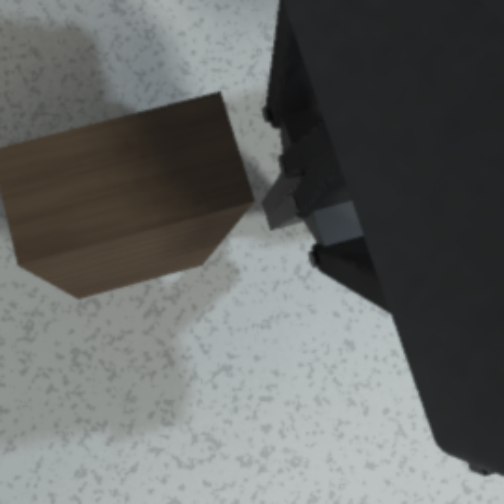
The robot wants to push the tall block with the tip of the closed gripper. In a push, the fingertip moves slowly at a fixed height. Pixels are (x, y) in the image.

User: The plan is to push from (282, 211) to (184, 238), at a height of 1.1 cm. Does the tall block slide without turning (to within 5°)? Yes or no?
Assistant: Yes
